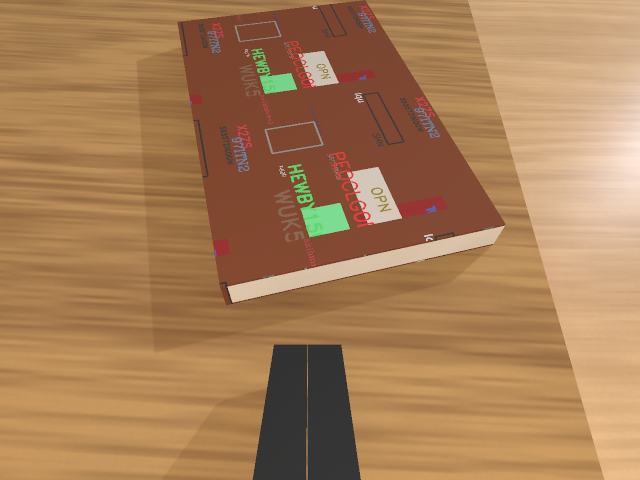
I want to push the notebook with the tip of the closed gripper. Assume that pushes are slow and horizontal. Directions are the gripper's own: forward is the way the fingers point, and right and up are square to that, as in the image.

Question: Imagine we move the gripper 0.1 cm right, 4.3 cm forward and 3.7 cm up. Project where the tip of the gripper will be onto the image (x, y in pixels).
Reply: (311, 205)

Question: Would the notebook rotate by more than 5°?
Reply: No
